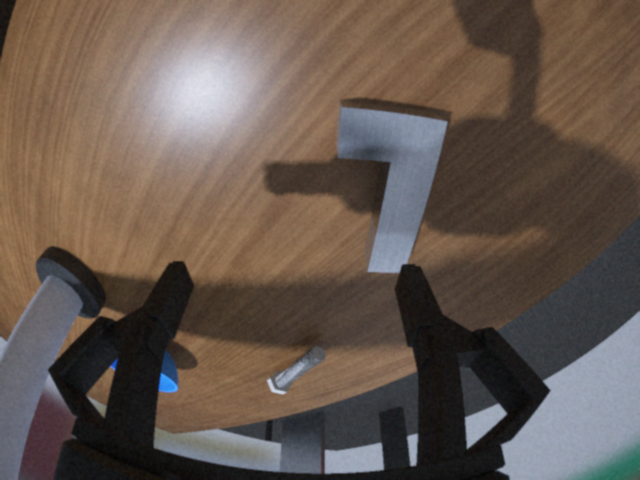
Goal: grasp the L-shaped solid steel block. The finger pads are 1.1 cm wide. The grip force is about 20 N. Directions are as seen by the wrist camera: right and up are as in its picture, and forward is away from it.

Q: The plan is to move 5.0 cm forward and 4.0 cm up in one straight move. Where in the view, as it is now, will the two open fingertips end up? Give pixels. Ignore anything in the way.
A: (231, 189) and (371, 190)

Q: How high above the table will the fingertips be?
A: 0.3 cm

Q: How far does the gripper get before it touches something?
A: About 4.9 cm
